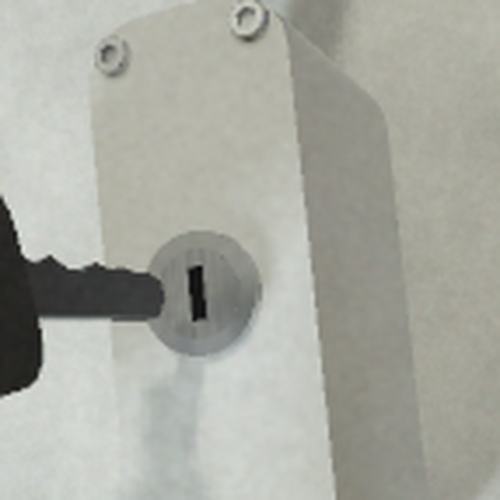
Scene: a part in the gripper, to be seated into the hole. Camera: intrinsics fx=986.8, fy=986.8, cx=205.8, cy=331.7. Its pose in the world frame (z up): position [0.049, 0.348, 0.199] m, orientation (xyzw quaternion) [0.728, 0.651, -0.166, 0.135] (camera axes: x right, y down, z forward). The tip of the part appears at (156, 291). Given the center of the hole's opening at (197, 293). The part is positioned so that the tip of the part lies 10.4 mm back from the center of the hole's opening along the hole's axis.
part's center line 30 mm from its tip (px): (29, 284)
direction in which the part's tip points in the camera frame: [0.45, -0.01, 0.89]

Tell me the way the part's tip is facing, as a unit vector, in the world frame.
[-0.02, 0.04, -1.00]

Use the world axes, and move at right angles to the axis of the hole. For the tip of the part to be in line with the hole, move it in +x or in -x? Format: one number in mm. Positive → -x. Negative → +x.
0
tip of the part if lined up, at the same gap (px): (166, 289)

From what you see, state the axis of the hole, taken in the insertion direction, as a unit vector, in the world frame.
[0.00, 0.00, -1.00]

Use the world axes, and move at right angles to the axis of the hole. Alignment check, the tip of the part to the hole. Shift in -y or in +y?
+y

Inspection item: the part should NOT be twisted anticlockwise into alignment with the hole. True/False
True

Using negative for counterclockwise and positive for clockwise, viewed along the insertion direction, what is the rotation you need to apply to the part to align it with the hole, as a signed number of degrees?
+10°

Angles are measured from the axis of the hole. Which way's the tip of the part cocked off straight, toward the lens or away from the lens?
Toward

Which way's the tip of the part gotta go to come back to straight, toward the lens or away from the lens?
Away

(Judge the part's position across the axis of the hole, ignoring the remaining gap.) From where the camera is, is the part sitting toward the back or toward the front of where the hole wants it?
back

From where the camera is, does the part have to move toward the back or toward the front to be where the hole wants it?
front

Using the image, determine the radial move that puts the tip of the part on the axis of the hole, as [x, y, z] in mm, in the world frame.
[-0.1, 1.6, 0.0]
